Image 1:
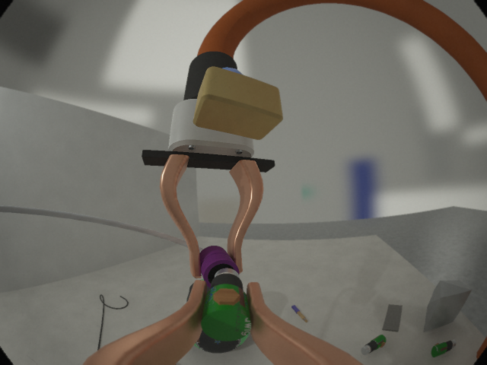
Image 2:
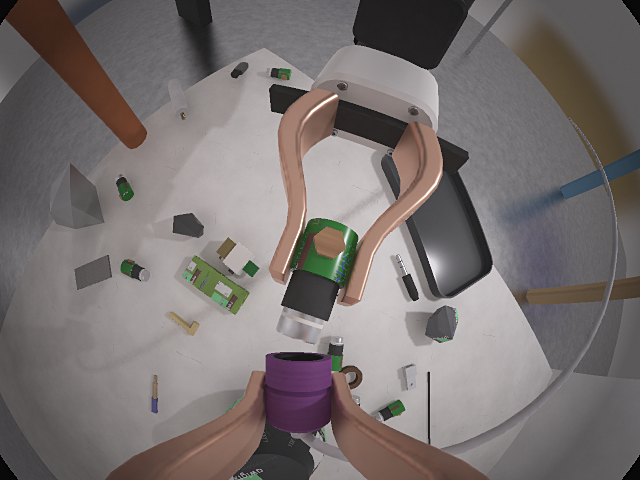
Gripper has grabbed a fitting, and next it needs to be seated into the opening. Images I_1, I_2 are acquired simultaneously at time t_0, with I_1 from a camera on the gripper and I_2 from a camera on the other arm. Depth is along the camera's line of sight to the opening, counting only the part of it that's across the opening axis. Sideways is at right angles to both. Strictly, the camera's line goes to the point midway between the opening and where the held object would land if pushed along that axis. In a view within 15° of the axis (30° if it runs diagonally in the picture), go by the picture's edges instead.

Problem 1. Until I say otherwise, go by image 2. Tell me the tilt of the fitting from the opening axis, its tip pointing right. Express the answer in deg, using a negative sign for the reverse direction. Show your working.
Tip at (295, 337)
30 mm back along its center line: (324, 256)
If it were straight, that would be at (298, 252)
The difference has a component of 26.0 px right
At about 2.8 px/mm, that's 26.0 / 2.8 = 9.3 mm
Its tail end leans asin(9.3 / 30) = 18° that way, so its tip points left
Answer: -18
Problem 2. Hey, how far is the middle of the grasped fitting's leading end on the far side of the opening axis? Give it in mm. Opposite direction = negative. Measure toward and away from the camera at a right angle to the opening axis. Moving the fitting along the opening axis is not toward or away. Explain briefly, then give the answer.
Image 2: tip at (295, 337), opening at (298, 356)
Image 1: tip at (227, 278), opening at (221, 275)
Let g be the gap along the axis, d the offset away from image 2's camera, and s the offset to the right in image 2
s ≈ -1.1 mm
In image 2 it looks 6.7 mm out along the axis: 0.99 g + 0.16 d = 6.7
In image 1 it looks 2.7 mm out along the axis: 0.57 g + 0.75 d - 0.34 s = 2.7
Solving: g = 7.1 mm, d = -2.3 mm
Answer: -2.3
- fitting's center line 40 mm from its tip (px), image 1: (226, 326)
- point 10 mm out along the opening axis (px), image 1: (226, 284)
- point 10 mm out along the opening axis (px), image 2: (299, 328)
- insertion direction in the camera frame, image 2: [-0.01, 0.95, -0.32]
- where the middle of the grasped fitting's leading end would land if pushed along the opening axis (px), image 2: (295, 357)
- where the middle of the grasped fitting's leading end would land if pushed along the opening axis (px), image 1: (223, 272)
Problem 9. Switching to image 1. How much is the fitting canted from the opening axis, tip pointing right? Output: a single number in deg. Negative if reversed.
+16
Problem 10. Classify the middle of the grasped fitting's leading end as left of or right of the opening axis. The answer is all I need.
right
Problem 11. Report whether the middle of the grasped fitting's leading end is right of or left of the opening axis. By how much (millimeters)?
right, 2.0 mm
